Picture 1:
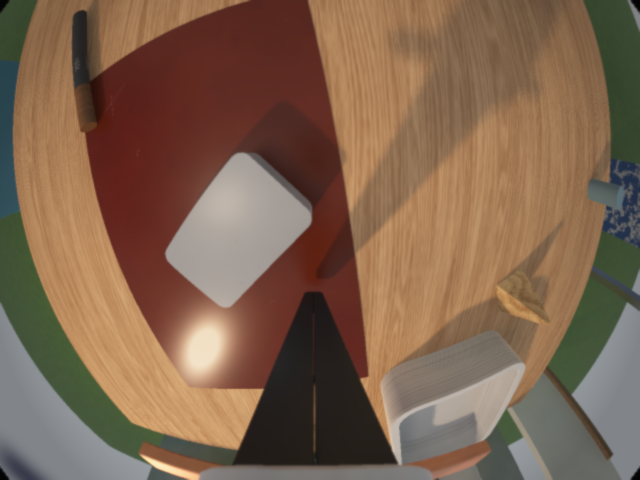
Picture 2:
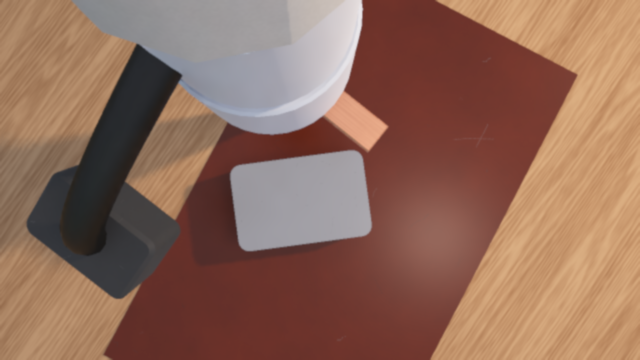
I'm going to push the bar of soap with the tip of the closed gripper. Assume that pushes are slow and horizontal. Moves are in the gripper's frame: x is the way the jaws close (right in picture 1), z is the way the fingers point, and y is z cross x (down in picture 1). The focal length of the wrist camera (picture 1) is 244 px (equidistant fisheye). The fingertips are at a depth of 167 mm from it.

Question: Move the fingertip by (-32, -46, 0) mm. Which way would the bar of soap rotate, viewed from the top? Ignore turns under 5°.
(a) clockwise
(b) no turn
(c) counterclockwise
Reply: c

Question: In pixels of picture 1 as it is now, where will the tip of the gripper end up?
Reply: (263, 230)

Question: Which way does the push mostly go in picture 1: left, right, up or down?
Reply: up

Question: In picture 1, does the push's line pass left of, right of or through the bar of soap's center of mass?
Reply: Right of it
